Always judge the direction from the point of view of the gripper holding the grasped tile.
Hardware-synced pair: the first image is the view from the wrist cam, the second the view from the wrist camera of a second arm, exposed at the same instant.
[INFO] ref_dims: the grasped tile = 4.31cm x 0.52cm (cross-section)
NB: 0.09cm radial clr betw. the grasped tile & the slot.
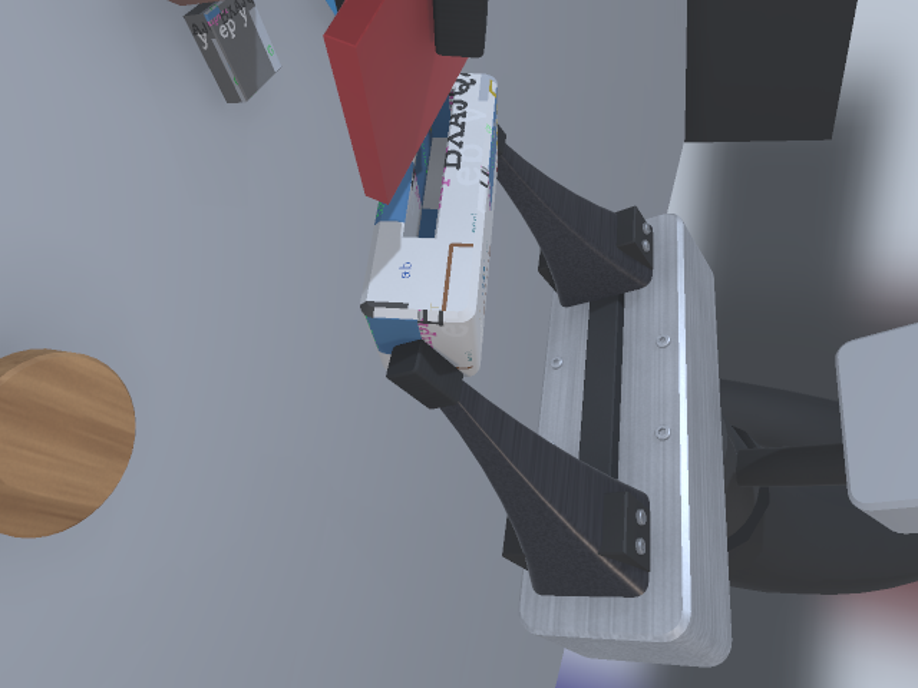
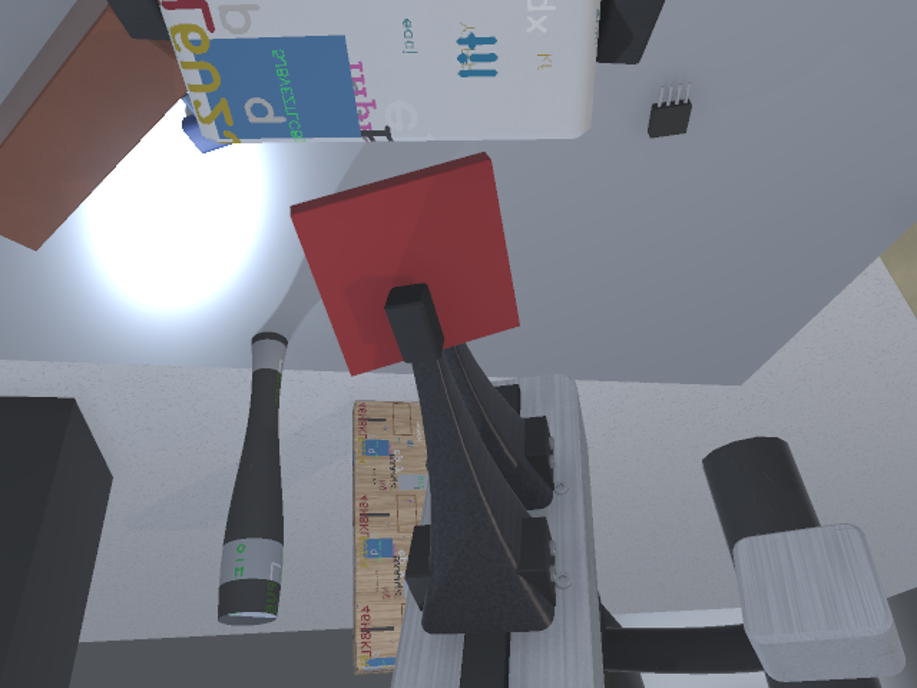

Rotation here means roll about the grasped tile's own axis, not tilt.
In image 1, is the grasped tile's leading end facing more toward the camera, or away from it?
Away
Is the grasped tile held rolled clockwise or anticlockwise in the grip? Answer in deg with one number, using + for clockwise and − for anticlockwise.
19
